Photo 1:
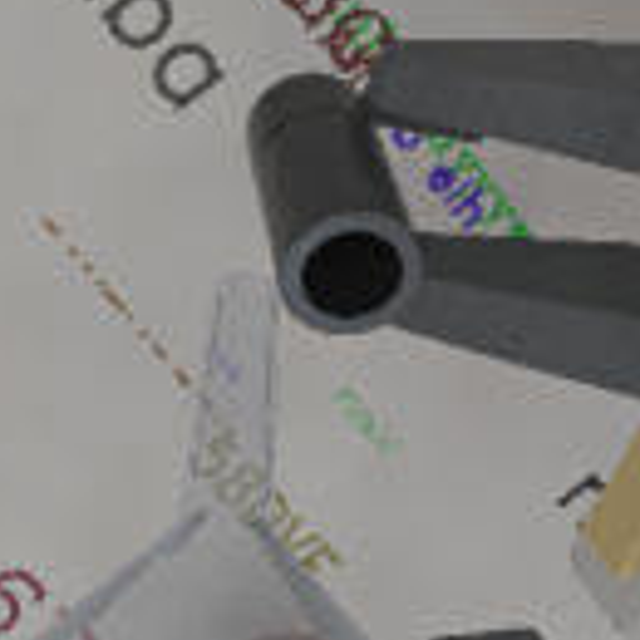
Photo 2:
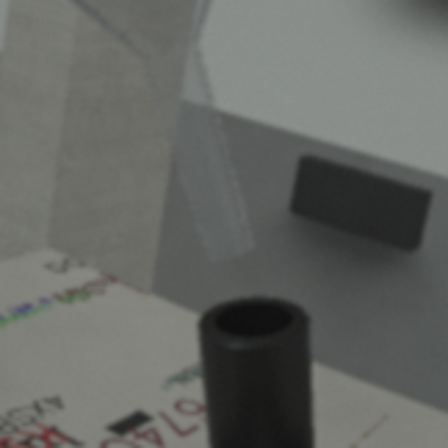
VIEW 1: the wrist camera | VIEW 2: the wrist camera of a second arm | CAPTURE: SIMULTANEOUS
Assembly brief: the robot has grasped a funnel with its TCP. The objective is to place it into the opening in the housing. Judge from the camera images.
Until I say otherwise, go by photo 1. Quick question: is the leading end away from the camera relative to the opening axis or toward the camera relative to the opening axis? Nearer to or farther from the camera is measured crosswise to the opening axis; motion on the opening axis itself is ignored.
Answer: Toward
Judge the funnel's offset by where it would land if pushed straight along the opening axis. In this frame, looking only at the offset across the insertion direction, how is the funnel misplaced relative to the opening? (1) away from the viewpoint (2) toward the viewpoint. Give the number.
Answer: 2
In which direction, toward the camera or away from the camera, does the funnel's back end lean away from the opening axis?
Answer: Away
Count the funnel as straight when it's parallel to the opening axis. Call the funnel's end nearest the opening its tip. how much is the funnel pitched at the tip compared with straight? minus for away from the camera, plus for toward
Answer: +9°
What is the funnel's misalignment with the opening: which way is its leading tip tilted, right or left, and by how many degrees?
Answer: Right, 11 degrees
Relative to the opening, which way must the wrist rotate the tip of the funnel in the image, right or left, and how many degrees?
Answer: Left, 11 degrees
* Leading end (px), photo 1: (245, 296)
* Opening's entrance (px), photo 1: (352, 275)
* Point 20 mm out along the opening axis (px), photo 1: (384, 384)
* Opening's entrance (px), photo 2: (253, 319)
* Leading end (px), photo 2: (231, 251)
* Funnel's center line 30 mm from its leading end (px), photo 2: (172, 58)
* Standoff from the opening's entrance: 5.8 mm
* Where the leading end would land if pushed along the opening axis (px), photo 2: (234, 286)
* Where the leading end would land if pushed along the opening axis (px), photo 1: (240, 267)
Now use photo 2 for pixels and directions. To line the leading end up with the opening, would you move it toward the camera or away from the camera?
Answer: Toward
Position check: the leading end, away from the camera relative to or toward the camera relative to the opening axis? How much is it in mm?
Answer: Away, 11.8 mm
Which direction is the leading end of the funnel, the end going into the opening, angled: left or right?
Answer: right
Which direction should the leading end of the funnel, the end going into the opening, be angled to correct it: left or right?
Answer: left
